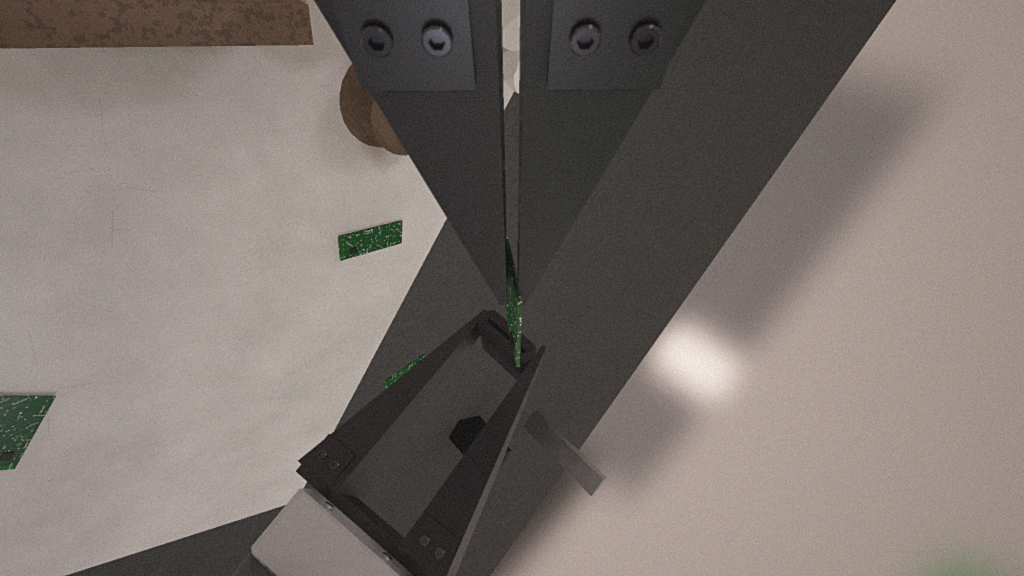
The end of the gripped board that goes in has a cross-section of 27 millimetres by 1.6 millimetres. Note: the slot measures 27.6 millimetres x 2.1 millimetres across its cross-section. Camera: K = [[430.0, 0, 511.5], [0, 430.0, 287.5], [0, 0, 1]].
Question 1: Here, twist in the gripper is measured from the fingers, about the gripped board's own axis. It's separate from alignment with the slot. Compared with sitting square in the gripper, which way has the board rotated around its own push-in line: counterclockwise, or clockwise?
It has rotated counterclockwise, by 10 degrees.
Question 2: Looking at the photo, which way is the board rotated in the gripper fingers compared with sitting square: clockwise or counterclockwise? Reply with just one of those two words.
counterclockwise
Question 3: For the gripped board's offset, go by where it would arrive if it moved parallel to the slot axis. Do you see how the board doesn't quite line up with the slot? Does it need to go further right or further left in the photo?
It needs to go further left.
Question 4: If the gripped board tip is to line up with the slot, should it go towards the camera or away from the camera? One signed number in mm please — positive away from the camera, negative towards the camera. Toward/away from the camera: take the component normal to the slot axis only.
+13.4
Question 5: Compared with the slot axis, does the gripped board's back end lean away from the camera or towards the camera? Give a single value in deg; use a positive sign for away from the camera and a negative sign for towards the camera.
0
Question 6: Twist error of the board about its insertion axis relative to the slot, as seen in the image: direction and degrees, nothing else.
clockwise 36°
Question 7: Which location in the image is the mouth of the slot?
[506, 335]
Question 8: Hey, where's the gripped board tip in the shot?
[512, 340]
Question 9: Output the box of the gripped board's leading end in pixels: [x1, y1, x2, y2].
[506, 315, 519, 367]
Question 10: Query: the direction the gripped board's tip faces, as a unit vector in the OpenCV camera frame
[0.00, 0.49, 0.87]
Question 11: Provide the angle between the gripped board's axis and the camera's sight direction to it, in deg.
22°
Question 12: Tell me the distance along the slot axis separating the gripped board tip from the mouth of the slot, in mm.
24.3 mm
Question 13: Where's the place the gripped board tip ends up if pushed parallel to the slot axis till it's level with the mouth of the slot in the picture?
[512, 358]
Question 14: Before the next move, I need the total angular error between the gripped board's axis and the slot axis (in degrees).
0°
